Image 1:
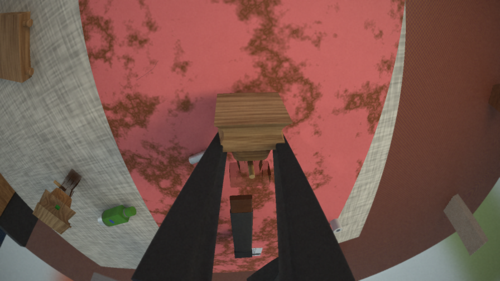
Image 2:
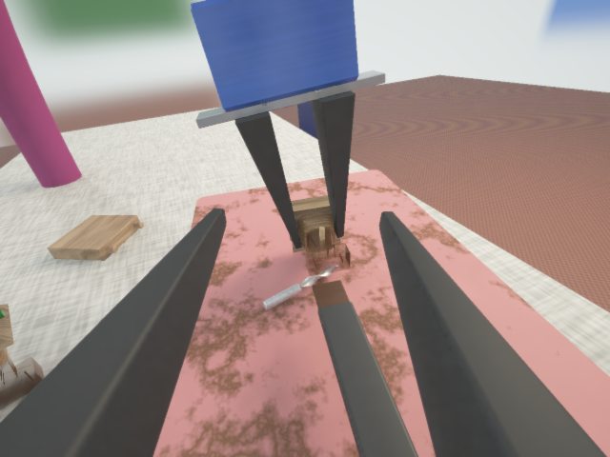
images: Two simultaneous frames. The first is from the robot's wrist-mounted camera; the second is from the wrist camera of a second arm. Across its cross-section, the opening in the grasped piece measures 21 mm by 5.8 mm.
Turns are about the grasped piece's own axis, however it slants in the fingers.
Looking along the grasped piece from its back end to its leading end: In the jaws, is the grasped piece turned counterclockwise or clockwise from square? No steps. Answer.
Counterclockwise
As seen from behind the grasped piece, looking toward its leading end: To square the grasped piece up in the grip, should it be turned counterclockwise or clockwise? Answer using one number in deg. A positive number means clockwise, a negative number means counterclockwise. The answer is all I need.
6
